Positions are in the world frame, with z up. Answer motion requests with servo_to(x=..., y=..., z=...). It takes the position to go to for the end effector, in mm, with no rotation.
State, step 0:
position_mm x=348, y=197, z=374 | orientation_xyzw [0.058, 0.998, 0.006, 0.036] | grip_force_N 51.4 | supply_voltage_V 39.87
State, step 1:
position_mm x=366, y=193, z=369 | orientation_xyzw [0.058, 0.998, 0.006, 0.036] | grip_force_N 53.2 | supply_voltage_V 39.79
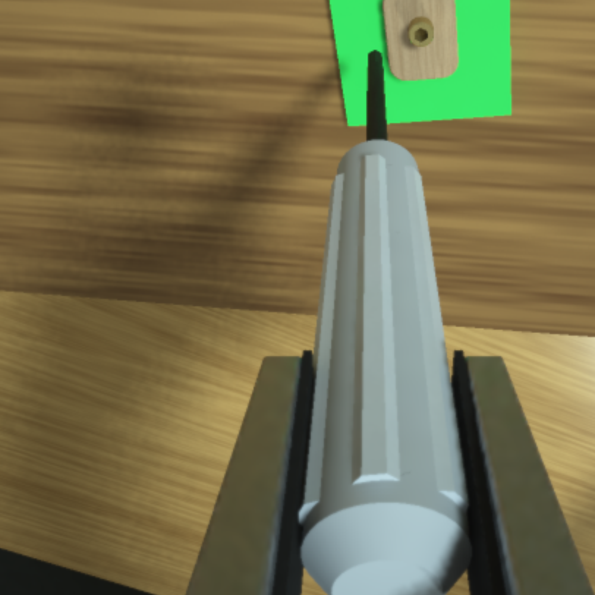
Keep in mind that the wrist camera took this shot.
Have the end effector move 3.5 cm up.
servo_to(x=366, y=193, z=404)
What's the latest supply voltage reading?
39.79 V
